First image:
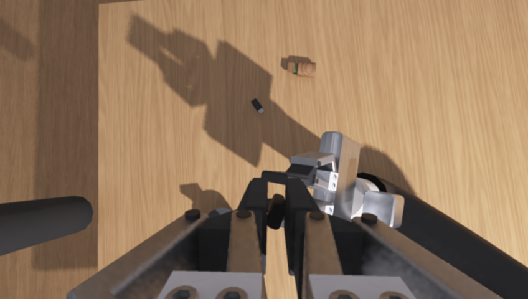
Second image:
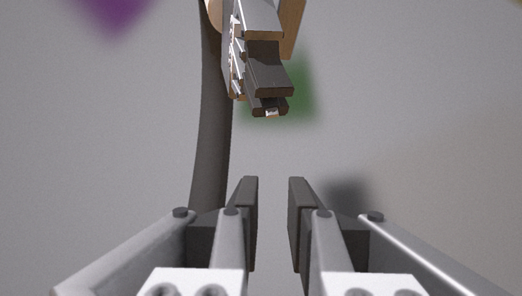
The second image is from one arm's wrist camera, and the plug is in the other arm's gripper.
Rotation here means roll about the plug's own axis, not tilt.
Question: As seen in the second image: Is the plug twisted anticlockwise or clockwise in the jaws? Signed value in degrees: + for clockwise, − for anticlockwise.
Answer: -18

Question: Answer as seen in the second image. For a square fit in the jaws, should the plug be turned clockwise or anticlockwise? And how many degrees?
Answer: clockwise, 18 deg
